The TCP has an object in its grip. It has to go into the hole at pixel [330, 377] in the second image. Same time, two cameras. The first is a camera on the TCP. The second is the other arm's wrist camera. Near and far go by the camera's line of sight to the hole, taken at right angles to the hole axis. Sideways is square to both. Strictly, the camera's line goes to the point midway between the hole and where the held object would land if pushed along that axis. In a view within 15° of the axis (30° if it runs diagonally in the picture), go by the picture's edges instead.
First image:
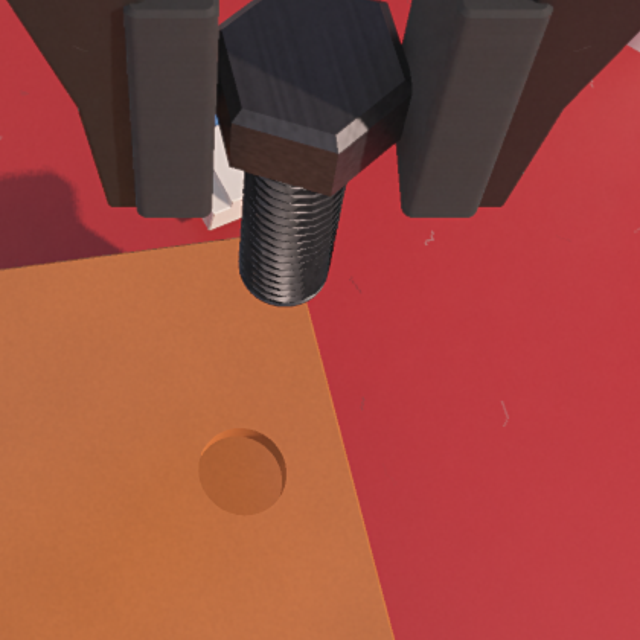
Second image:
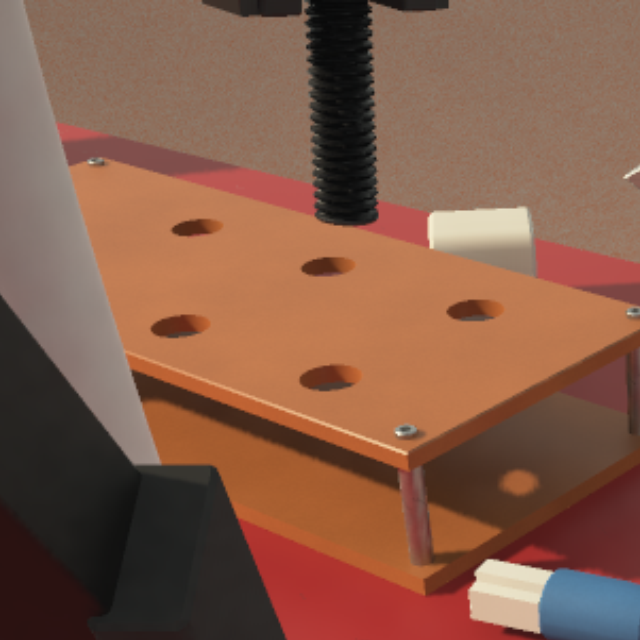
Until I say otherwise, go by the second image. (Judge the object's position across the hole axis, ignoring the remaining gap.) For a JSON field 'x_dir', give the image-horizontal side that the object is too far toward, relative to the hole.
right
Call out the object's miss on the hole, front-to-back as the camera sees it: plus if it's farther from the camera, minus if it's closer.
-13.6 mm
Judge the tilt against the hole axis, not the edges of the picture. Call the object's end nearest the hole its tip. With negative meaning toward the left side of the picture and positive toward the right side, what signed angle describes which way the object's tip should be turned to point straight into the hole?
+6°
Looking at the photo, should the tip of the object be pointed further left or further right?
It should be pointed further right.
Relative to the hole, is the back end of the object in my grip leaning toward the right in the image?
Yes
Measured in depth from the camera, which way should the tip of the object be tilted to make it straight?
Away from the camera
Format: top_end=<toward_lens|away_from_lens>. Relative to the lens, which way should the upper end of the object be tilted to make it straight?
top_end=toward_lens
